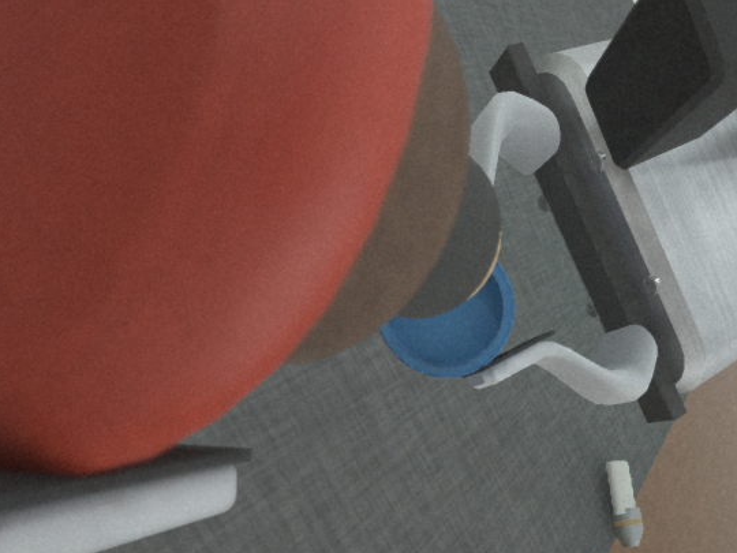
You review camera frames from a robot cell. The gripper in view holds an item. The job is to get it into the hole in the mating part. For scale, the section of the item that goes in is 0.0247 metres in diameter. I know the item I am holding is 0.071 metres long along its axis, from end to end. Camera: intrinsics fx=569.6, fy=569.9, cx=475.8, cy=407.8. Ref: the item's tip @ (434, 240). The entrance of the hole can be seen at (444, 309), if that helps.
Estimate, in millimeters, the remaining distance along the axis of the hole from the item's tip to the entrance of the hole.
Unclear from nearly end-on: roughly 16 to 29 mm. A side view would help.
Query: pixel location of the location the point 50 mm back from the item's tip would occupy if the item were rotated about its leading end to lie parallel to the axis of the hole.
(400, 172)
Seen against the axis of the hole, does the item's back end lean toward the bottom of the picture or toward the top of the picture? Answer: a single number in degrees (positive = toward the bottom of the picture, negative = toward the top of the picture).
-5.7
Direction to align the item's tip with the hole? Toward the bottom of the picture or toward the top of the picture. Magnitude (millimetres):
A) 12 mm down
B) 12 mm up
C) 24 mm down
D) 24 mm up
A
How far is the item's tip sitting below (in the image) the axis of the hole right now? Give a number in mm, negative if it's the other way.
-12
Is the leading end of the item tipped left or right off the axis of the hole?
Right
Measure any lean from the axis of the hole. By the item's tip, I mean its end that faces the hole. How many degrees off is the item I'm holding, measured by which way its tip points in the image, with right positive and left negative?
20.7°
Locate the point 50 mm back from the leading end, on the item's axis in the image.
(205, 121)
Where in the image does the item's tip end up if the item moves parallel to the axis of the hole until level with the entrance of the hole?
(440, 252)
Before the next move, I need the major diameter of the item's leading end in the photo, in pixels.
141 px
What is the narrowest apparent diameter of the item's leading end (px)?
123 px
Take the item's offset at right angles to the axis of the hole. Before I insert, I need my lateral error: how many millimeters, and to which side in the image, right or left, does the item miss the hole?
1 mm, left
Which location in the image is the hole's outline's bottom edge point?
(444, 367)
